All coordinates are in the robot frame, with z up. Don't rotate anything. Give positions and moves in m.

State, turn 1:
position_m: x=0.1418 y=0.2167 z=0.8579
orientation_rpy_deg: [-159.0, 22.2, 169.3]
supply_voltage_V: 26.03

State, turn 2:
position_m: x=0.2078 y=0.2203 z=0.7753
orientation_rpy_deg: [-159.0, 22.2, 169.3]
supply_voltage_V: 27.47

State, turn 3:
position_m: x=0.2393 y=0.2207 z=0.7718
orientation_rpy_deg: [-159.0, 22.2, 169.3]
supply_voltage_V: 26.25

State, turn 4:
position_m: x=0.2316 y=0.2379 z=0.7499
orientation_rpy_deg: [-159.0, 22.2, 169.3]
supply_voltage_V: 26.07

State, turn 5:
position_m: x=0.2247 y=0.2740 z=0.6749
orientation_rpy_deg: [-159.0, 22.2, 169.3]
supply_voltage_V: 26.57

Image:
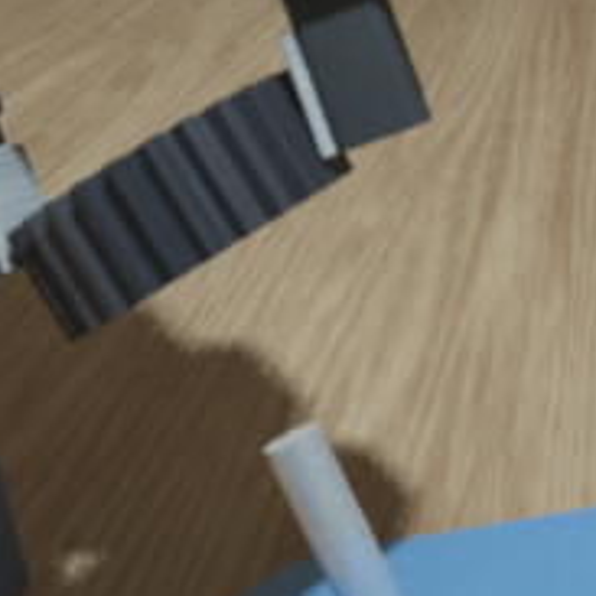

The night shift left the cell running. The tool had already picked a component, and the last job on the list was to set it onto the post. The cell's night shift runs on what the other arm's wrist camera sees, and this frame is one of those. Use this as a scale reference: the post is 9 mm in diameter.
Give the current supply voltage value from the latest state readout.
26.57 V
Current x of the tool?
0.2247 m
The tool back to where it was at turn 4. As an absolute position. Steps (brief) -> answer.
Now at x=0.2247 y=0.2740 z=0.6749
Move by x=0.0069 y=-0.0361 z=0.0750
x: 0.2247 + 0.0069 = 0.2316
y: 0.2740 - 0.0361 = 0.2379
z: 0.6749 + 0.0750 = 0.7499
Final answer: x=0.2316 y=0.2379 z=0.7499
